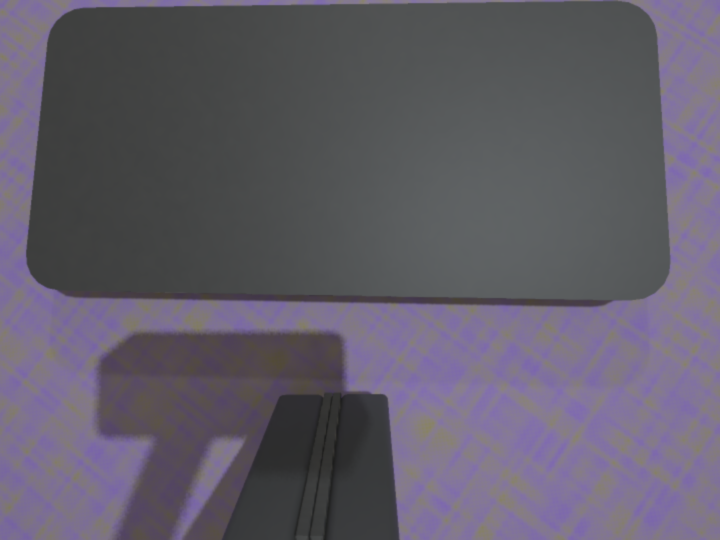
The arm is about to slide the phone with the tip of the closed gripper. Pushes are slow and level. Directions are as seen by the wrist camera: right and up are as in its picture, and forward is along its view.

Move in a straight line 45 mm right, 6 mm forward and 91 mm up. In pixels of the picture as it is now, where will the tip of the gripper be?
(504, 86)

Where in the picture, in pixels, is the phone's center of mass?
(341, 152)

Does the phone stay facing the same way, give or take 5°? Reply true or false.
false
